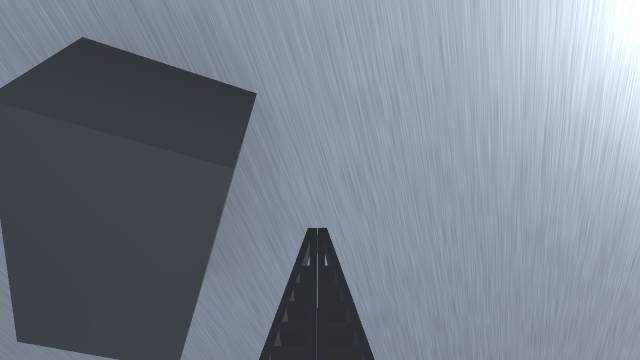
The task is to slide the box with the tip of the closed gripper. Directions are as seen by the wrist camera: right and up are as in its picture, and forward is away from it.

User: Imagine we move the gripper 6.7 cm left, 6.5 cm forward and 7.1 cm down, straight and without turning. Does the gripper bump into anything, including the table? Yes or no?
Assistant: No

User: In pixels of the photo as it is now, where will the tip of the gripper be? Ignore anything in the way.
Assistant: (199, 342)

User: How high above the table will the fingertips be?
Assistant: 0.6 cm
